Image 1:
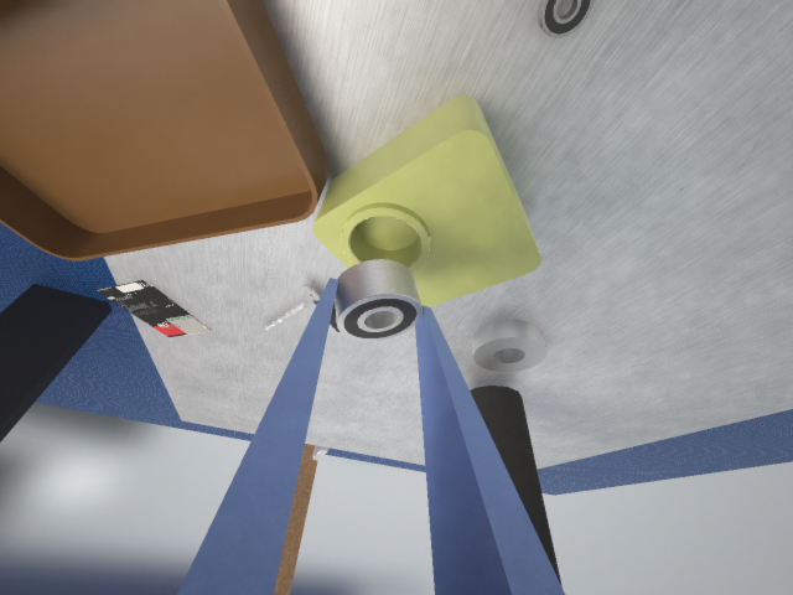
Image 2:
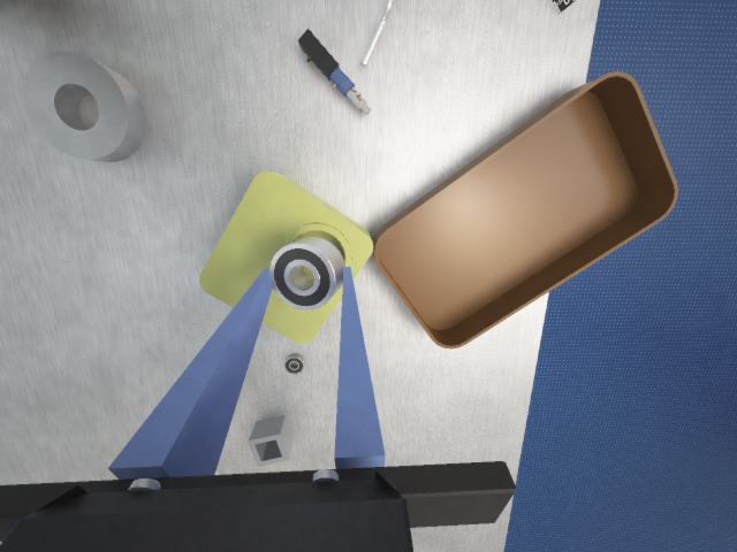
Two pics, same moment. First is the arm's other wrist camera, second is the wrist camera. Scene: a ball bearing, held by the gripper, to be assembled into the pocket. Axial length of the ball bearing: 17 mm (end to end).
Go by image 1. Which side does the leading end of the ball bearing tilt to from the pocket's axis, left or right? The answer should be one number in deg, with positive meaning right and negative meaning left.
-15

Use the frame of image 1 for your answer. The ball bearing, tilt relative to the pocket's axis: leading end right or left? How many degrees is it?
Left, 15°

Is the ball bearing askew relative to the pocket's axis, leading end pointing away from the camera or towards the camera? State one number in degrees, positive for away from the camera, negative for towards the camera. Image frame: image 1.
-2

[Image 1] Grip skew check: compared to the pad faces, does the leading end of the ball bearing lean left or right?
Left

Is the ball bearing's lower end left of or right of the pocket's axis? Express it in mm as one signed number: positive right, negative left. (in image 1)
-2

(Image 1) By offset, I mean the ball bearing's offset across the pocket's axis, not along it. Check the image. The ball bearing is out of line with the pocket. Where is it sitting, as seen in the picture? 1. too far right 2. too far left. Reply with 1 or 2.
2
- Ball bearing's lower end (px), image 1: [374, 286]
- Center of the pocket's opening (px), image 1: [385, 246]
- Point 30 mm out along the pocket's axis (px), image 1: [378, 293]
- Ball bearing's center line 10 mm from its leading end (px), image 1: [378, 305]
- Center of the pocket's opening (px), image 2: [317, 258]
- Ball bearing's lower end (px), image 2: [315, 268]
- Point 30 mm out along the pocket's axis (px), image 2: [310, 271]
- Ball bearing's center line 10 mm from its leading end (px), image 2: [307, 273]
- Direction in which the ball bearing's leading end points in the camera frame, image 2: [0.23, -0.27, 0.93]
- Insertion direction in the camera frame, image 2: [-0.04, -0.26, 0.97]
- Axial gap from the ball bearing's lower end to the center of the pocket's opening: 27 mm
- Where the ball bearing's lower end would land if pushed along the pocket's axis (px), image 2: [320, 257]
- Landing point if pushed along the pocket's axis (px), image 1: [380, 246]
